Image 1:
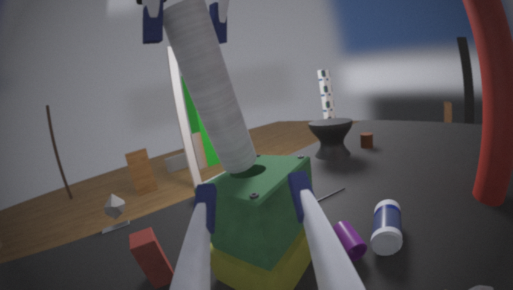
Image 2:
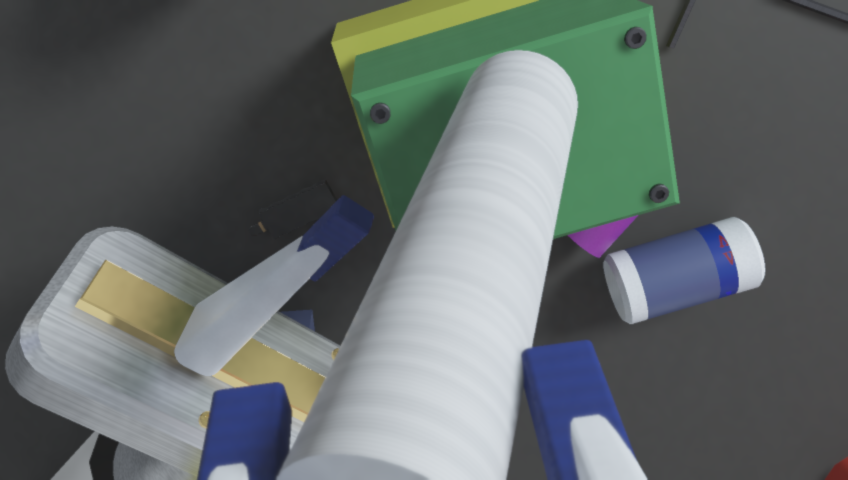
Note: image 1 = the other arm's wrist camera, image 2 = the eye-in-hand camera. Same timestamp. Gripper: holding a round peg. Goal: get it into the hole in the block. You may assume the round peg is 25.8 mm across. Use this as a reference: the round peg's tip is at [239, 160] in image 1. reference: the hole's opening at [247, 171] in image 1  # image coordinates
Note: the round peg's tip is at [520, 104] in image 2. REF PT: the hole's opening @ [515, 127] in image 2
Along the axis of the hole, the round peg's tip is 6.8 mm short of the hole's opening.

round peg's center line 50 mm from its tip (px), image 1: [214, 97]
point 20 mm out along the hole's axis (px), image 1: [242, 143]
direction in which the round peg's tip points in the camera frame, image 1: [0.26, 0.80, 0.55]
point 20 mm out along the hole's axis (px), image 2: [532, 153]
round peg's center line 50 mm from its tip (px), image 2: [477, 231]
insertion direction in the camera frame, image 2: [-0.06, -0.42, 0.91]
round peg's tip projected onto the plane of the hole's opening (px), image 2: [514, 97]
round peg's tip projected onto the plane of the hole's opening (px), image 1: [241, 169]
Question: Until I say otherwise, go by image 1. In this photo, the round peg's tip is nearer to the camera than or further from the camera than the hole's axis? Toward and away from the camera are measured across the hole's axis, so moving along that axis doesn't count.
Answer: further
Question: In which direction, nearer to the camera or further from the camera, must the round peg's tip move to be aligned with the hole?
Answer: nearer
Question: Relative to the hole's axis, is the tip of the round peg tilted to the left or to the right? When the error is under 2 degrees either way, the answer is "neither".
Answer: right
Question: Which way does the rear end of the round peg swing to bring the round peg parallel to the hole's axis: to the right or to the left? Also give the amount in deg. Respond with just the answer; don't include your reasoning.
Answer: right, 9 degrees
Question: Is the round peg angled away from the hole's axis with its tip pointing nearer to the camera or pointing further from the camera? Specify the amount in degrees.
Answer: further, 20 degrees
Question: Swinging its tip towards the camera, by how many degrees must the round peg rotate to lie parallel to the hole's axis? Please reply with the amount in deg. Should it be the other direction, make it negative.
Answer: 20
